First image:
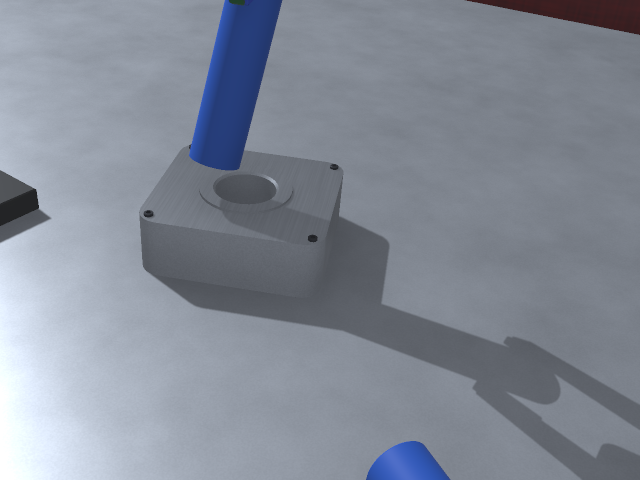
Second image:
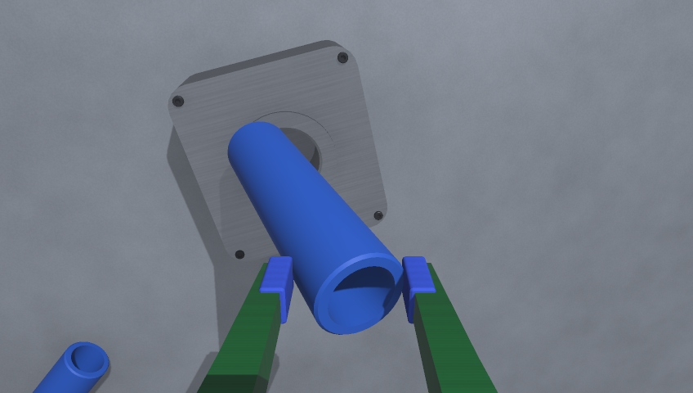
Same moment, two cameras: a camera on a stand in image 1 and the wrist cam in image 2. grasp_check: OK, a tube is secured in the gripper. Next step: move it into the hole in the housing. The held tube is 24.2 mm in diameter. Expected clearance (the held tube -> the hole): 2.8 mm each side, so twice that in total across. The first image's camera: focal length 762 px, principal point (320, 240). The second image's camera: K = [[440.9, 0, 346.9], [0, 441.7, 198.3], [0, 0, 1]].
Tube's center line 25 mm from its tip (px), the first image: (226, 109)

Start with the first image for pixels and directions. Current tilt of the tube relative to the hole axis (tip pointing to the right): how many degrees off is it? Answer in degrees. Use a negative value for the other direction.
-13

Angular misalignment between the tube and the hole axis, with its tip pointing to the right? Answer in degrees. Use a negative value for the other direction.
-13
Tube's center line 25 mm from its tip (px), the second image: (277, 177)
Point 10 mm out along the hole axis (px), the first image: (246, 169)
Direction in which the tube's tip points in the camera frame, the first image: [-0.27, 0.90, 0.33]
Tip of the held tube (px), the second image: (258, 150)
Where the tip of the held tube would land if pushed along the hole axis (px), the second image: (259, 138)
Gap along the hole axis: 16.5 mm
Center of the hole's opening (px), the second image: (286, 162)
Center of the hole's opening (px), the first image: (246, 187)
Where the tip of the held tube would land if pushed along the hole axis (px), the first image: (214, 191)

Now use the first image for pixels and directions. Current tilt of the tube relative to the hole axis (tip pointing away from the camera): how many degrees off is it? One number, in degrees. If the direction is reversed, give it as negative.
-12

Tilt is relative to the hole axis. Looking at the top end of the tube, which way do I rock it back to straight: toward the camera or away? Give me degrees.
Toward the camera, 12°
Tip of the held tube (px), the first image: (214, 160)

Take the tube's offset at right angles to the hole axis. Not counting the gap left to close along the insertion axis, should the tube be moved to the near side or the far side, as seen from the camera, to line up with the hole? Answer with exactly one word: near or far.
far

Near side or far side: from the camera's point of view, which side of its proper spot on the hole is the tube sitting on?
Near side
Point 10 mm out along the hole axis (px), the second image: (287, 170)

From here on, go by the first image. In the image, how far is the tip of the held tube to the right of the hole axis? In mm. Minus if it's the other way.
-15.2

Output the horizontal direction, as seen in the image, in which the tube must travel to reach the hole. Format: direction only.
right

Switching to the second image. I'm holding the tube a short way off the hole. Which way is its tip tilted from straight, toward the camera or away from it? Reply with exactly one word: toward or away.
toward

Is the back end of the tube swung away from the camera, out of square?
Yes
